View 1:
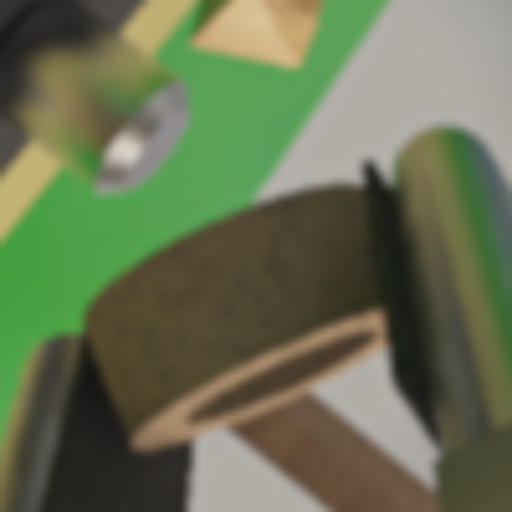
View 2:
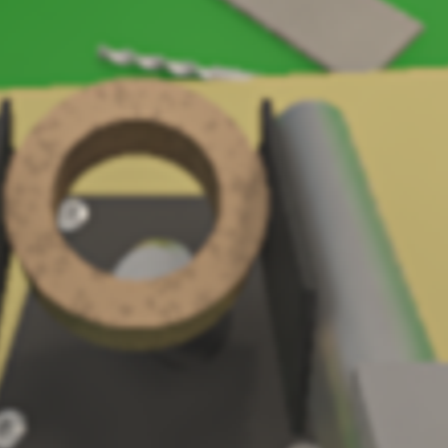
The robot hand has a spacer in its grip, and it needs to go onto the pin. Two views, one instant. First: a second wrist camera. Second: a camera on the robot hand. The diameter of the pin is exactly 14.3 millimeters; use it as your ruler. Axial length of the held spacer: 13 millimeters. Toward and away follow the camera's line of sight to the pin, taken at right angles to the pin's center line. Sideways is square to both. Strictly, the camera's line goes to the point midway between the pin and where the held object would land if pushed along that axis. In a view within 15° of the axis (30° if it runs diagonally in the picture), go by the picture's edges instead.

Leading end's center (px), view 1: (229, 259)
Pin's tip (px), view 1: (157, 149)
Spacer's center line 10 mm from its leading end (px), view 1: (270, 348)
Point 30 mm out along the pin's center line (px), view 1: (391, 333)
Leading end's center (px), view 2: (136, 229)
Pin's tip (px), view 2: (145, 279)
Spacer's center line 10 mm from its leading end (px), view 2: (136, 204)
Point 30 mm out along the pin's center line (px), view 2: (45, 174)
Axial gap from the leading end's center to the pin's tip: 13 mm
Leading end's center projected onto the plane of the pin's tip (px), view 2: (173, 270)
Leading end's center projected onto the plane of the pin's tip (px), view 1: (134, 183)

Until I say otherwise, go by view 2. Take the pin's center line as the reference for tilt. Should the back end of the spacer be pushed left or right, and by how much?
Left, 12°

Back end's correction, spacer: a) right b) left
b

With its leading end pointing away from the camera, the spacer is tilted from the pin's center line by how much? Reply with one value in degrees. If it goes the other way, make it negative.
25

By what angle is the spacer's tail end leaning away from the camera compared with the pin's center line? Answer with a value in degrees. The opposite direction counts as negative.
-25

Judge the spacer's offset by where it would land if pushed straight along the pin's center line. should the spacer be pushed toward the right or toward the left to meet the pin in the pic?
toward the left

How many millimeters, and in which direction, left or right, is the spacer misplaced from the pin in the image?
4 mm, right

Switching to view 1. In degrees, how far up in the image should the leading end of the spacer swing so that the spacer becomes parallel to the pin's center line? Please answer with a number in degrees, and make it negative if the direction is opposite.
-26

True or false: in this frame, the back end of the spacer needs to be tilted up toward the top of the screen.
True
